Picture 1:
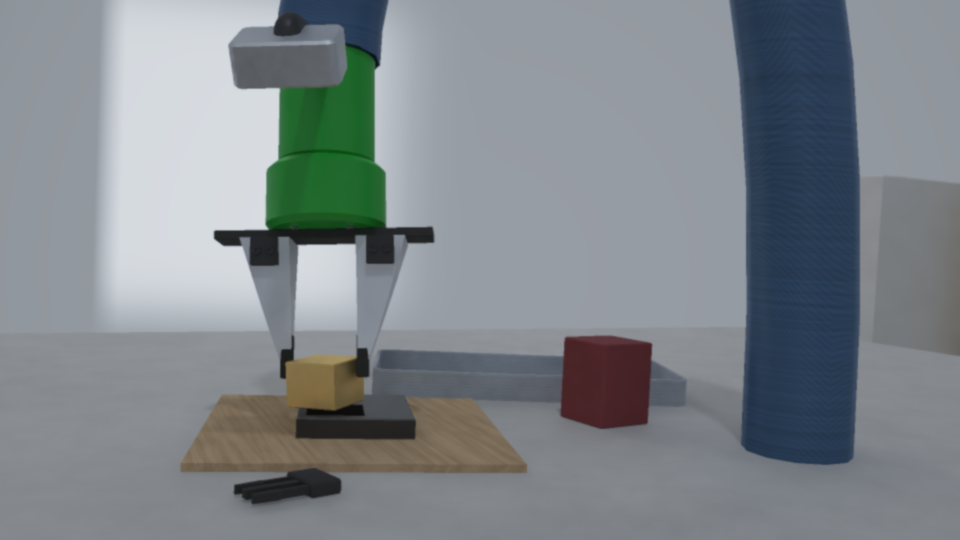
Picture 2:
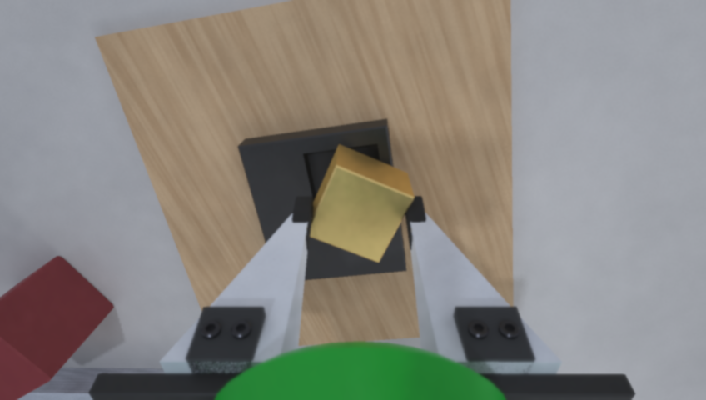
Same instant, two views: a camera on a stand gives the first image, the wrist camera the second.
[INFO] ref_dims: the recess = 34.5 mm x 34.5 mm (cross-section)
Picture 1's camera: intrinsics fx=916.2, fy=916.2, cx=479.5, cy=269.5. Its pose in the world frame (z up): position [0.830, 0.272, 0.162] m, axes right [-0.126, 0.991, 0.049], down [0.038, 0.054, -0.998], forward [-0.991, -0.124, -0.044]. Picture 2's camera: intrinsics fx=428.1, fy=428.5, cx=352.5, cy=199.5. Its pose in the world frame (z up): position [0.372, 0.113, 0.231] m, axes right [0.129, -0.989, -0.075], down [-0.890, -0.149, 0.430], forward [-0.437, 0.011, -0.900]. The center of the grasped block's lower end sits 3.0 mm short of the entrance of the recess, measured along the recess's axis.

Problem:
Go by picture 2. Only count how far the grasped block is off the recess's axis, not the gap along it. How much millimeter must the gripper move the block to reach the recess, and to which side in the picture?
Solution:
6 mm to the left
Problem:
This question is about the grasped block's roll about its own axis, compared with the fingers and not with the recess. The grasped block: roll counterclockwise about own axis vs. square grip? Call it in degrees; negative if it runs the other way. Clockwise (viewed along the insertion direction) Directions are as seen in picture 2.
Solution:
-24
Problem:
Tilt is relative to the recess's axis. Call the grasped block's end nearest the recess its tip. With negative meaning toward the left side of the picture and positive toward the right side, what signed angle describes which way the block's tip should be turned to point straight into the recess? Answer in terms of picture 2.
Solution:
+4°
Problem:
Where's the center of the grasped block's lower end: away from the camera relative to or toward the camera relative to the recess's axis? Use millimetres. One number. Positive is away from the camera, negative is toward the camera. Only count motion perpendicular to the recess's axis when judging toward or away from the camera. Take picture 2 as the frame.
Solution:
1
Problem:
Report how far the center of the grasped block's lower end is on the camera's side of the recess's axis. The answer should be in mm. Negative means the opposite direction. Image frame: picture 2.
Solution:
-1
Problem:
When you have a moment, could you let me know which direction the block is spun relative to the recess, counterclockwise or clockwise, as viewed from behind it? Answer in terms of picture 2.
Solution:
Clockwise
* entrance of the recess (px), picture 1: (335, 409)
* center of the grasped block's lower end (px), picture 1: (326, 403)
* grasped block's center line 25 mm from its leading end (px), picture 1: (325, 363)
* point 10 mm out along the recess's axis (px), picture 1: (336, 393)
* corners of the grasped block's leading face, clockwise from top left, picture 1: (288, 407), (318, 397), (362, 400), (334, 410)
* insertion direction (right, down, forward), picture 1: [-0.05, 1.00, 0.04]
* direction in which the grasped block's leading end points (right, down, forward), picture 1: [0.02, 1.00, 0.05]
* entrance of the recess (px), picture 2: (346, 183)
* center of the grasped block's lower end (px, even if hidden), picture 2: (358, 189)
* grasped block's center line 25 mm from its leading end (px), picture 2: (358, 214)
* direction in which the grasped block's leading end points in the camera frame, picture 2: [0.01, -0.42, 0.91]
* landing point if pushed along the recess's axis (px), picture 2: (358, 187)
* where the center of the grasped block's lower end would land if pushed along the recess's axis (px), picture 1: (325, 408)
